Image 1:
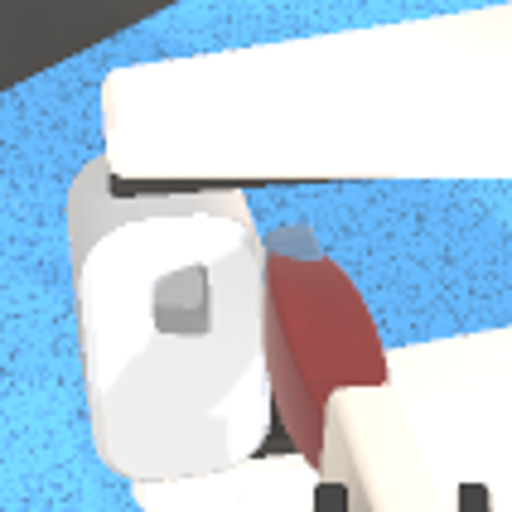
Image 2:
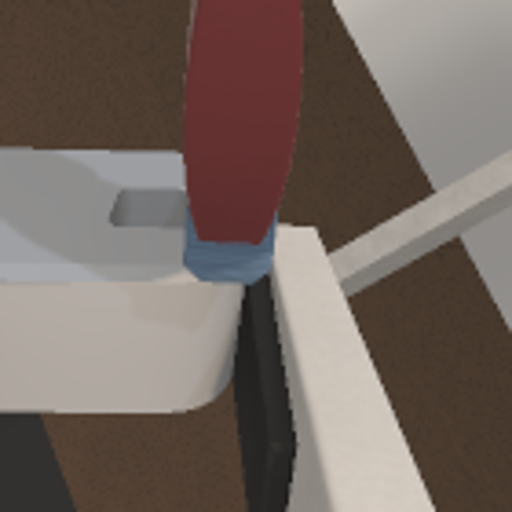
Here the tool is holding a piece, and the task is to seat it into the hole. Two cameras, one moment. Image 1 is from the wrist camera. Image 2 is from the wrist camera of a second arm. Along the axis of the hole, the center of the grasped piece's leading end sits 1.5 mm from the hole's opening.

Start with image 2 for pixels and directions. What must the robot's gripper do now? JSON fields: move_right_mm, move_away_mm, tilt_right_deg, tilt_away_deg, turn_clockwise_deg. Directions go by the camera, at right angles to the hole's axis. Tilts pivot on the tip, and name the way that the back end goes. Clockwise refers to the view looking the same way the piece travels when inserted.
{"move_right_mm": -7.3, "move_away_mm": 9.4, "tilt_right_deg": 2, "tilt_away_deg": 0, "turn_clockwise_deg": -5}
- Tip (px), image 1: (281, 246)
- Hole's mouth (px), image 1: (181, 302)
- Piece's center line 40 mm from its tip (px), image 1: (371, 488)
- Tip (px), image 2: (226, 271)
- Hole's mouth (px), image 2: (153, 207)
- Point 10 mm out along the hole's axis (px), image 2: (160, 124)
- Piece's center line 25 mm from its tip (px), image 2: (245, 36)
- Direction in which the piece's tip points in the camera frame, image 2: [-0.06, 0.86, 0.51]
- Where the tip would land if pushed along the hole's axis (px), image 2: (224, 283)
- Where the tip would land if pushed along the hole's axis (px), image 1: (279, 239)
